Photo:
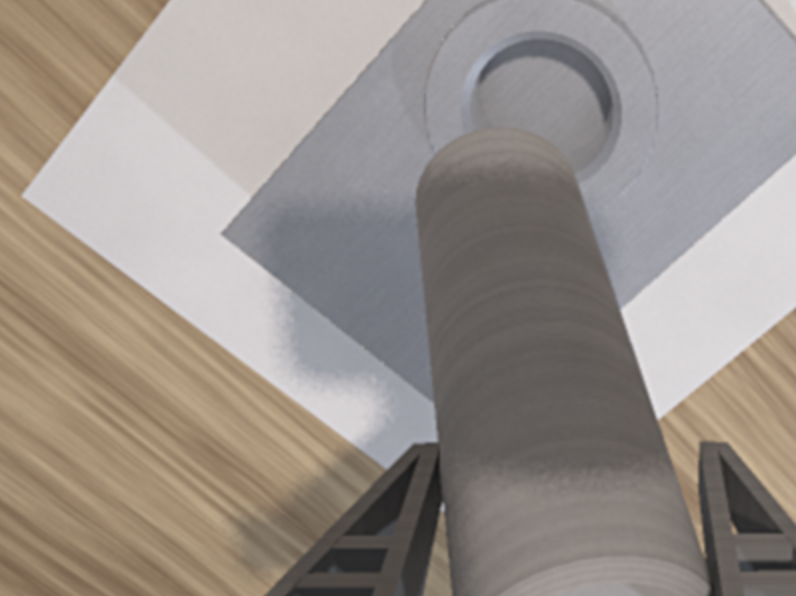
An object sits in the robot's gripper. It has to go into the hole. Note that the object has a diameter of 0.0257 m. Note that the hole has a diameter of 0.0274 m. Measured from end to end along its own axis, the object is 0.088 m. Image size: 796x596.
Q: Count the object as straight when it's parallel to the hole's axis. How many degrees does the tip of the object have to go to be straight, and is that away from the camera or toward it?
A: 6.6°, away from the camera
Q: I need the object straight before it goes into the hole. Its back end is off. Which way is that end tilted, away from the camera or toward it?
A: Away from the camera.
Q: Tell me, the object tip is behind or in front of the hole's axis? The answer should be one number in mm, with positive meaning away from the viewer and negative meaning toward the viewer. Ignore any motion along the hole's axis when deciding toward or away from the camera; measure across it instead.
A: +3
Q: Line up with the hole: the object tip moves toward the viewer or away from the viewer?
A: Toward
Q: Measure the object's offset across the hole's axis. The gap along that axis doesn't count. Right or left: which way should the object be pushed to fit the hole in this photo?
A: It should be pushed to the right.
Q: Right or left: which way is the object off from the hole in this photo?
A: It's off to the left.
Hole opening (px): (541, 114)
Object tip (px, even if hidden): (497, 197)
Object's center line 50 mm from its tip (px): (541, 402)
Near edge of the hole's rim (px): (559, 43)
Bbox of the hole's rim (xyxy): [469, 41, 612, 183]
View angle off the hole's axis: 16.2 degrees
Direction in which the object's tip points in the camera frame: [-0.19, -0.63, 0.75]
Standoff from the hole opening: 39 mm
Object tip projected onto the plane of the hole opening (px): (517, 125)
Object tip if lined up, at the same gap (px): (526, 185)
